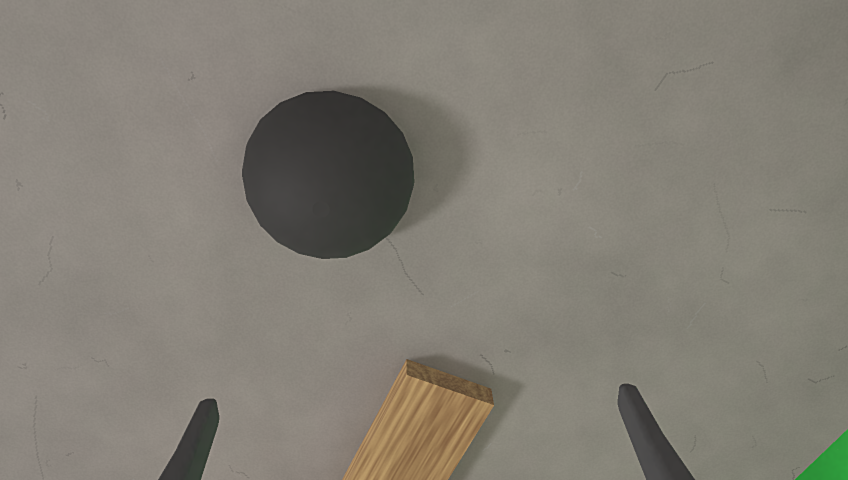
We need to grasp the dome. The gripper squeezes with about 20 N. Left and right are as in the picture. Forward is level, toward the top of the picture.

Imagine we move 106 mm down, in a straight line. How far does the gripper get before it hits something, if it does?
About 88 mm

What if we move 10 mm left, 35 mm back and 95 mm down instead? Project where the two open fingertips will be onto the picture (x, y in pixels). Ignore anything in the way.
(269, 295) and (492, 288)

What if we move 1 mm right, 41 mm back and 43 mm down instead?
(282, 424) and (557, 414)

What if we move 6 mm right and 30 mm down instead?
(280, 314) and (609, 303)

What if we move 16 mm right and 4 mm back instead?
(312, 426) and (704, 412)

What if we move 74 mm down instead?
(281, 224) and (543, 216)

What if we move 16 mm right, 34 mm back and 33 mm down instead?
(337, 428) and (632, 418)

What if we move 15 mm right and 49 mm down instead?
(329, 271) and (625, 261)
